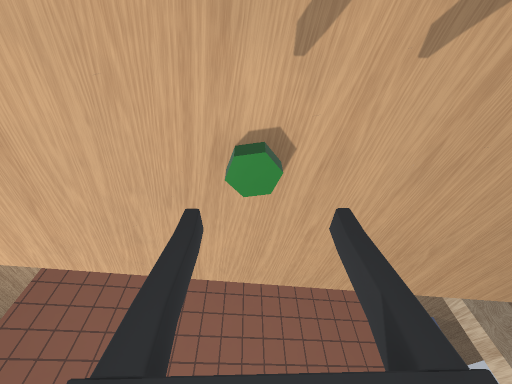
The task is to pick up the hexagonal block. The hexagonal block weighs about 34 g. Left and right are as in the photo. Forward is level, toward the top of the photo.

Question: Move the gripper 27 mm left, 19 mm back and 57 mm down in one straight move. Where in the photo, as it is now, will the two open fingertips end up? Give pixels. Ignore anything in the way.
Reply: (183, 184) and (275, 184)

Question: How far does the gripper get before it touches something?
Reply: All the way
